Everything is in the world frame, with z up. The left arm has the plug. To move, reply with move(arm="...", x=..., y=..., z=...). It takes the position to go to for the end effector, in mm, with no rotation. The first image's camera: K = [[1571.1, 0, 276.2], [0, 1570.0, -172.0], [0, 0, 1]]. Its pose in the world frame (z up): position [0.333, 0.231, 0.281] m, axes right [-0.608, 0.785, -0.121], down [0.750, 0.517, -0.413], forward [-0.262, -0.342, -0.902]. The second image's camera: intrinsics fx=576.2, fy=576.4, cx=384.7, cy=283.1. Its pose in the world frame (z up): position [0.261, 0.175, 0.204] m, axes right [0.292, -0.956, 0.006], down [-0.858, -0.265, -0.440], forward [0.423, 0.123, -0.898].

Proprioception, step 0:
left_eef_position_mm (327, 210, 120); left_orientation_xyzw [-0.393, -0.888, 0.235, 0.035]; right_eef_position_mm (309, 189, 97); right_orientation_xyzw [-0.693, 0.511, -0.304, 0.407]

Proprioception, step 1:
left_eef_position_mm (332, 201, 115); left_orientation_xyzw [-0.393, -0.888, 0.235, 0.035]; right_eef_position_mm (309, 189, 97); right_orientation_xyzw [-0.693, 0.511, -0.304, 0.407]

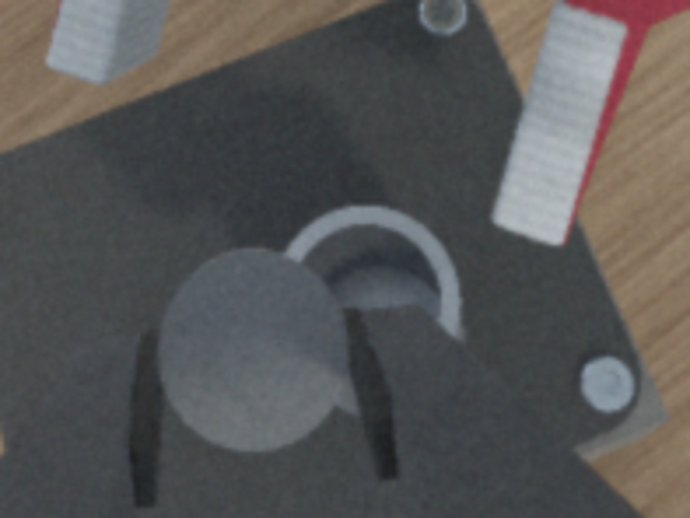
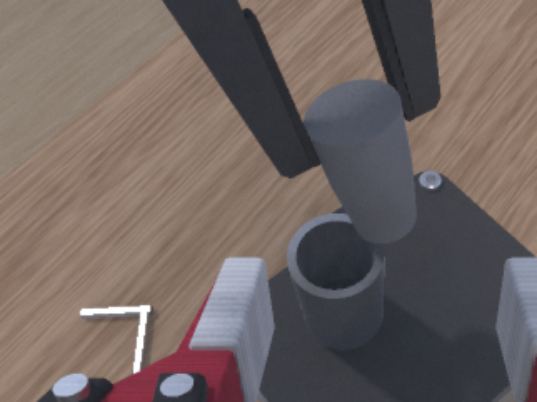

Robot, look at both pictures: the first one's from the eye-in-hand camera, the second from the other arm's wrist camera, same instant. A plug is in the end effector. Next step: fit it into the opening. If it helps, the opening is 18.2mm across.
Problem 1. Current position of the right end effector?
(309, 189, 97)
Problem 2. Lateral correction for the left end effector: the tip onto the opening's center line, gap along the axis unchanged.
move(arm="left", x=322, y=210, z=115)
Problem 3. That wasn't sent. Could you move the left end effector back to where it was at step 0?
move(arm="left", x=327, y=210, z=120)
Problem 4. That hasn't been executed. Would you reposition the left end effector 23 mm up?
move(arm="left", x=332, y=201, z=138)
